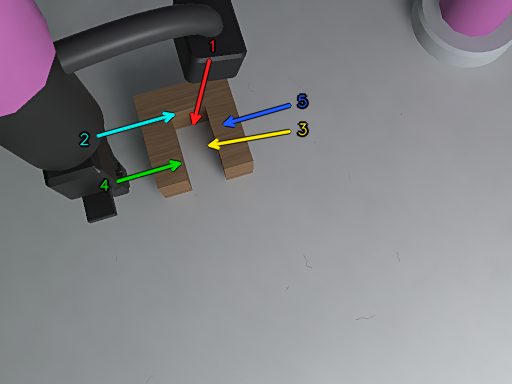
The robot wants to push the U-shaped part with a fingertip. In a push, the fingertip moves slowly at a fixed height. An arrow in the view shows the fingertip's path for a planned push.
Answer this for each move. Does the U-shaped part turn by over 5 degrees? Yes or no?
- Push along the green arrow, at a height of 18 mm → Yes
